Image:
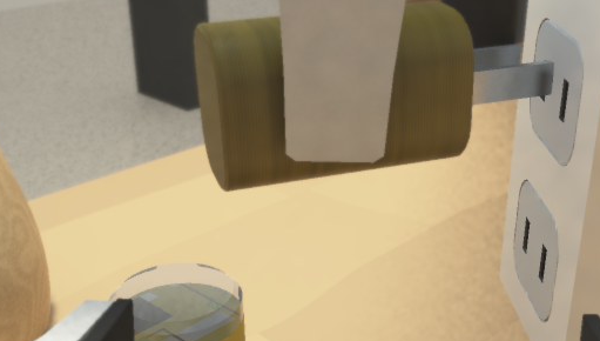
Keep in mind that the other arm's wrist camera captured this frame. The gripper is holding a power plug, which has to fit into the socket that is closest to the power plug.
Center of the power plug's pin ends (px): [535, 68]

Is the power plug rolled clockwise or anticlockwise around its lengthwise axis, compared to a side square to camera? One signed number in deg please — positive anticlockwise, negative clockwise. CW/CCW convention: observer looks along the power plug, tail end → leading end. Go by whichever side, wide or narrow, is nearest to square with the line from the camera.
-19

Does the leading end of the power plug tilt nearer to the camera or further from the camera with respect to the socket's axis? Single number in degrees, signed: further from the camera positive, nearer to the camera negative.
13
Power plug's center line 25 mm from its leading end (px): [417, 83]
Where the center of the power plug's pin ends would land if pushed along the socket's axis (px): [549, 68]

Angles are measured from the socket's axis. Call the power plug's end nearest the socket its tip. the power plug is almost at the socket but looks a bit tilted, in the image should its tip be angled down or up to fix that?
its tip should be angled down.

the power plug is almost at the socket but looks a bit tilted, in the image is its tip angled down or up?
its tip is angled up.
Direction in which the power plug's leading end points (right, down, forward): [0.95, -0.16, 0.28]

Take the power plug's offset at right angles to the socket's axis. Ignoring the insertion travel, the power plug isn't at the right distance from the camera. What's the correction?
Bring it closer to the camera.

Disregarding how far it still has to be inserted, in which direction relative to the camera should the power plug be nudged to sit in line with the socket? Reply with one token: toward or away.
toward
